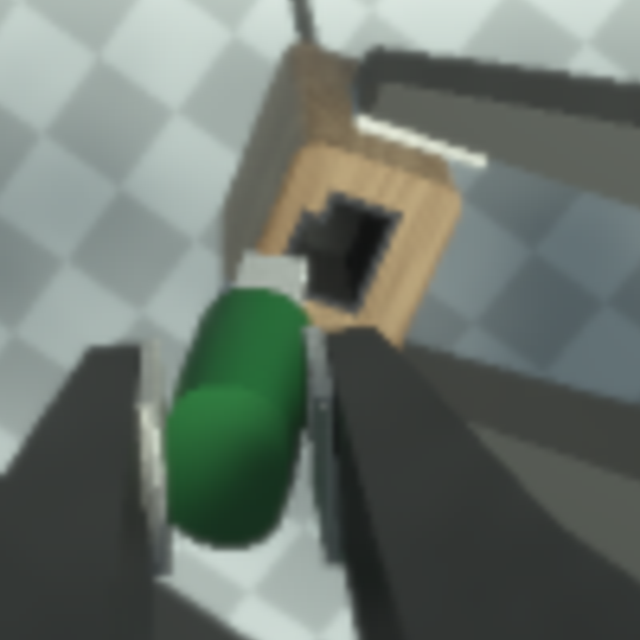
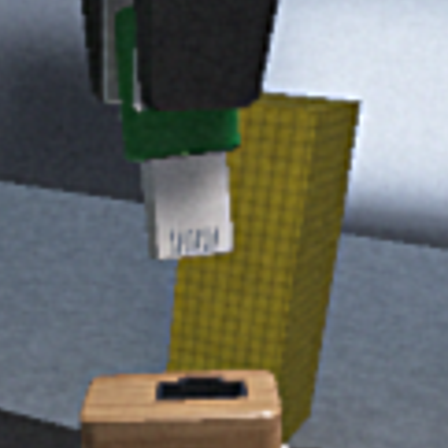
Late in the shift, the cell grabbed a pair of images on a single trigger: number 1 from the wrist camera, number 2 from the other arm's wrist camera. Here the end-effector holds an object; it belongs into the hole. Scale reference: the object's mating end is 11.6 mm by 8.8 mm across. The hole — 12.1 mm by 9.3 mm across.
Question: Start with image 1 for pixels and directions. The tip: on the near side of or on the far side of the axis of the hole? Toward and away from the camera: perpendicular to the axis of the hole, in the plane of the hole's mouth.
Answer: Near side

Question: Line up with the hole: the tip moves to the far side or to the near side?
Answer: Far side

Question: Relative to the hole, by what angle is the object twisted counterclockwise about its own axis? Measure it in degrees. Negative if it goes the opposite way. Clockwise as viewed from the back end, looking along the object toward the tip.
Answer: 17.0

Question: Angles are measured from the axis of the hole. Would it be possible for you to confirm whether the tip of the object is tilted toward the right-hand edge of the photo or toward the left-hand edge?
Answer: It is tilted toward the right-hand edge.

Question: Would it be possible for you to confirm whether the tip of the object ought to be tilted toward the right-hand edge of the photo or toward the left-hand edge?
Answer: It ought to be tilted toward the left-hand edge.
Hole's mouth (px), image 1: x=344, y=253
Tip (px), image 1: x=272, y=304
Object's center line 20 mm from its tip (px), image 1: x=248, y=388
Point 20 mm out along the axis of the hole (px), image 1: x=356, y=325
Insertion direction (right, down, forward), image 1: [0.09, -0.42, 0.90]
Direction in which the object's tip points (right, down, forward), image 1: [0.23, -0.41, 0.88]
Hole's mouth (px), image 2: x=201, y=390
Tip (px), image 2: x=190, y=255
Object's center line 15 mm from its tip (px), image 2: x=182, y=155
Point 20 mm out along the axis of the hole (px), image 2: x=196, y=261
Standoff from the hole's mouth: 0.019 m
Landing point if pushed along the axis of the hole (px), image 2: x=194, y=372
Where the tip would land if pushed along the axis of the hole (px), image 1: x=268, y=237

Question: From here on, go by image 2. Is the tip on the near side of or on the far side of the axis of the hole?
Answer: Far side

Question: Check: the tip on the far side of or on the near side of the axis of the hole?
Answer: Far side
